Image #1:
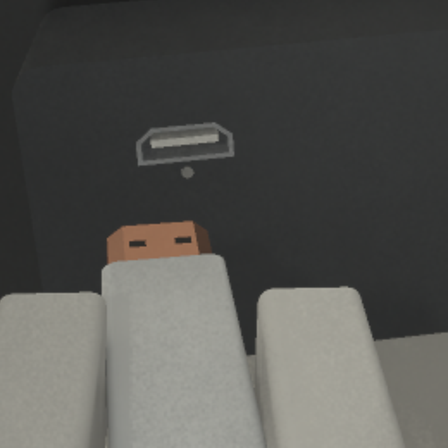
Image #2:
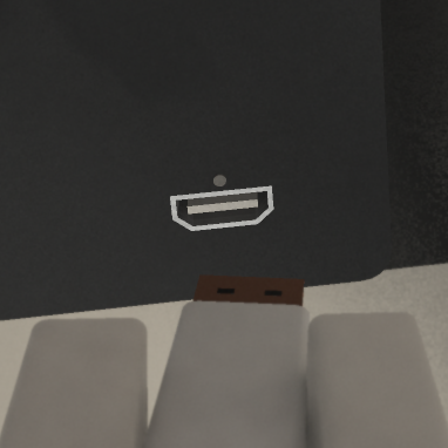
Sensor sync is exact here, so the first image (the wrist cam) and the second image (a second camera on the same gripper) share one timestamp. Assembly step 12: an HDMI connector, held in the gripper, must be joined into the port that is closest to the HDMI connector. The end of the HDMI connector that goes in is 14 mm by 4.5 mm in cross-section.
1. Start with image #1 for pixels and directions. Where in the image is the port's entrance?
(184, 143)
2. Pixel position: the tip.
(157, 235)
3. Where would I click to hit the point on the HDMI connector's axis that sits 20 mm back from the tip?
(171, 339)
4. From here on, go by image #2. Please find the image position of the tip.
(251, 291)
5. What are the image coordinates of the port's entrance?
(222, 209)
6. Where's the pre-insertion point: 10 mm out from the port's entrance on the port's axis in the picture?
(222, 243)
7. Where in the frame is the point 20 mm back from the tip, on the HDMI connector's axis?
(237, 379)
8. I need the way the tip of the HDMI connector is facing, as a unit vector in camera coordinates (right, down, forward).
[0.01, -0.20, 0.98]
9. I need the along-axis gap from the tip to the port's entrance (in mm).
25
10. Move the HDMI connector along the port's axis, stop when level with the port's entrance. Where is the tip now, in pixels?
(247, 199)
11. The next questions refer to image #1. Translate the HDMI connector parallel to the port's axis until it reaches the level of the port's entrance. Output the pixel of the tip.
(161, 152)
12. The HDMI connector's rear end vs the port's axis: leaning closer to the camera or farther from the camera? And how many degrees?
5° farther
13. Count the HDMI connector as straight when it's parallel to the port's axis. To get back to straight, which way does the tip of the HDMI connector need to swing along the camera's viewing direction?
Away from the camera
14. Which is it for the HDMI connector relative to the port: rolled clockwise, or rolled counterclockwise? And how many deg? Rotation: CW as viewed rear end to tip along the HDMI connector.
6° clockwise
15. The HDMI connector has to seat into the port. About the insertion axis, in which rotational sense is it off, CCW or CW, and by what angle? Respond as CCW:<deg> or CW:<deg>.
CW:6
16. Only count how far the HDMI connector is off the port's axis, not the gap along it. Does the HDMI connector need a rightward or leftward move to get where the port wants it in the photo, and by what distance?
Rightward, 4 mm
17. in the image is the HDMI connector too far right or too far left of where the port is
too far left
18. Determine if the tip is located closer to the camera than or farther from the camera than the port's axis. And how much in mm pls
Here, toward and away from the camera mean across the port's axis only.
2 mm farther
